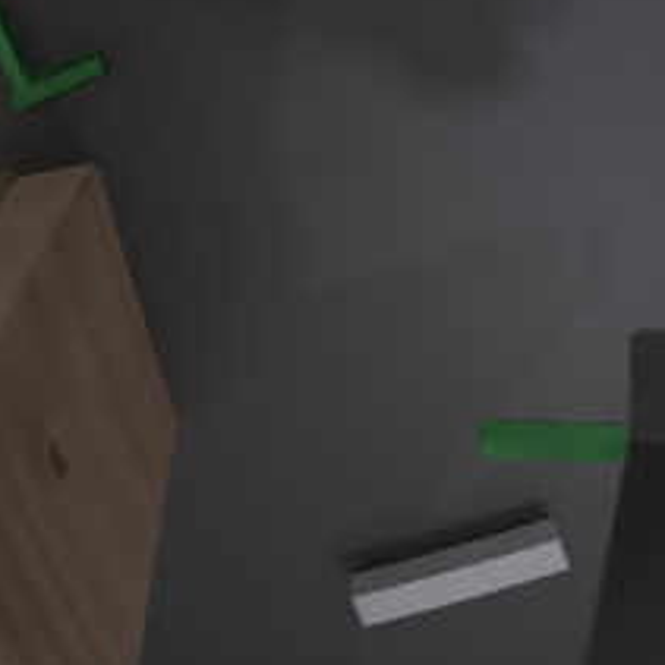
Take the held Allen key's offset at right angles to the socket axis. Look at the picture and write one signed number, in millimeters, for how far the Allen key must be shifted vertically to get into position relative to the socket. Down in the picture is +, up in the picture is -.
-5.6 mm
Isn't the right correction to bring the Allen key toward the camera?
No
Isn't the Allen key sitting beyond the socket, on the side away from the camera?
No
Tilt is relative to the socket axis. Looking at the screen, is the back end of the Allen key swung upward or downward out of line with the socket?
downward
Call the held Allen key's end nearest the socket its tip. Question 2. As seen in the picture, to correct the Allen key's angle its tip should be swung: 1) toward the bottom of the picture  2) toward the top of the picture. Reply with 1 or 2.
1
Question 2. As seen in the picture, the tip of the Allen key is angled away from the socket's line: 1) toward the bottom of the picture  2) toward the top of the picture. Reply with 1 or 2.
2
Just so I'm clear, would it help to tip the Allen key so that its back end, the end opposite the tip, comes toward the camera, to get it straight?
No
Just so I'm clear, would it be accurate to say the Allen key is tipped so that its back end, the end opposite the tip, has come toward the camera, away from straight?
Yes
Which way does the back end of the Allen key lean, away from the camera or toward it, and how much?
Toward the camera, 10 degrees.
